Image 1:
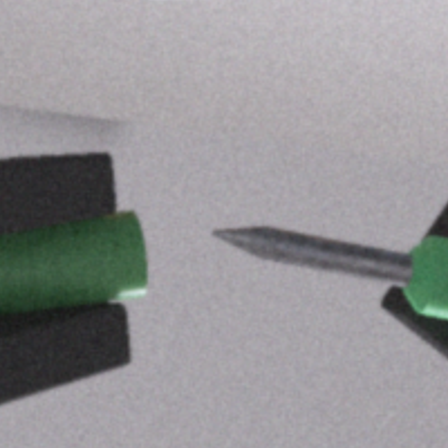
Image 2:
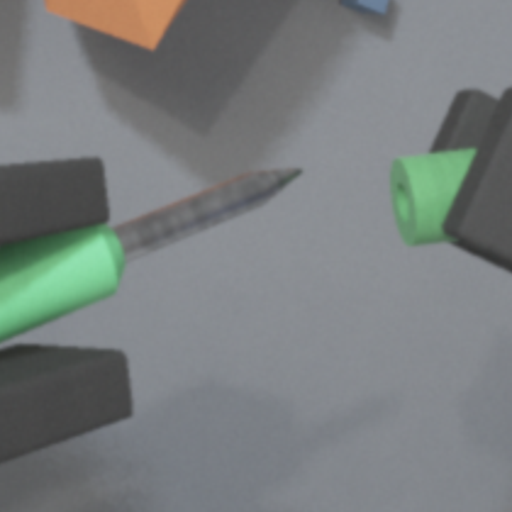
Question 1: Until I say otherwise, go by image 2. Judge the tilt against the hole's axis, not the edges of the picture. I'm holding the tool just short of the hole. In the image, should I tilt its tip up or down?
Down

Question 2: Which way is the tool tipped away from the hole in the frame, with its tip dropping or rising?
rising

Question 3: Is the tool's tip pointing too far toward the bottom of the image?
No

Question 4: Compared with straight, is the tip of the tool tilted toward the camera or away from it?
The tip is tilted 16° away from the camera.

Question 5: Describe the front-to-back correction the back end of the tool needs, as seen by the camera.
Leaning away from the camera

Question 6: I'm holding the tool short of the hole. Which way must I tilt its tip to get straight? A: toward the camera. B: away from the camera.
A

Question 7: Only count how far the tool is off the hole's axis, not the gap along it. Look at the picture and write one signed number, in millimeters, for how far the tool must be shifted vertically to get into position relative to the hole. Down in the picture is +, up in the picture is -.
+4.9 mm

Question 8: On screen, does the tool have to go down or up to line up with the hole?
Down
